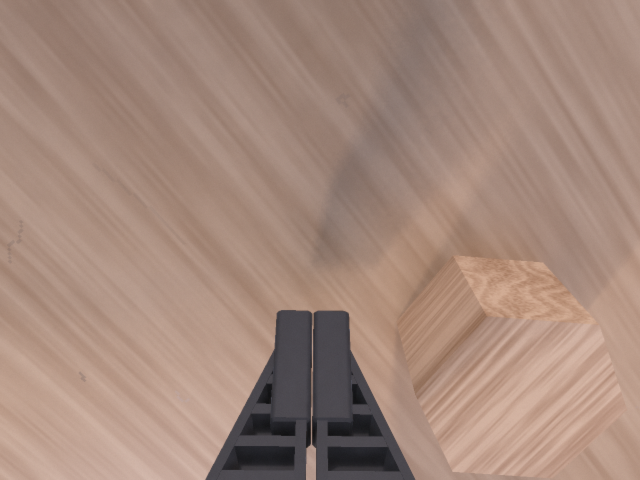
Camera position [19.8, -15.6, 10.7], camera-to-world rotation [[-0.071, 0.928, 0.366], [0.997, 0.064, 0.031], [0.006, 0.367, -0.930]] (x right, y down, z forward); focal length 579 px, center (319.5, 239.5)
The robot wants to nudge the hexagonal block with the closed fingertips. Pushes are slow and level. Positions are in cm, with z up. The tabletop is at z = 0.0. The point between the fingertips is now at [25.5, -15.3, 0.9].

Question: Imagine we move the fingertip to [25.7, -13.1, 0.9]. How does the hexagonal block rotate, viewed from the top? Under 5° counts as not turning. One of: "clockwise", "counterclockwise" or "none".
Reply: none

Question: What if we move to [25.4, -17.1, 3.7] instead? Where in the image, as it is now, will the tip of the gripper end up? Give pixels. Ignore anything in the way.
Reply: [193, 411]

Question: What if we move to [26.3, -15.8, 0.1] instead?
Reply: [285, 339]

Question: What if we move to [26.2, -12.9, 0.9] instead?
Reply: [431, 364]
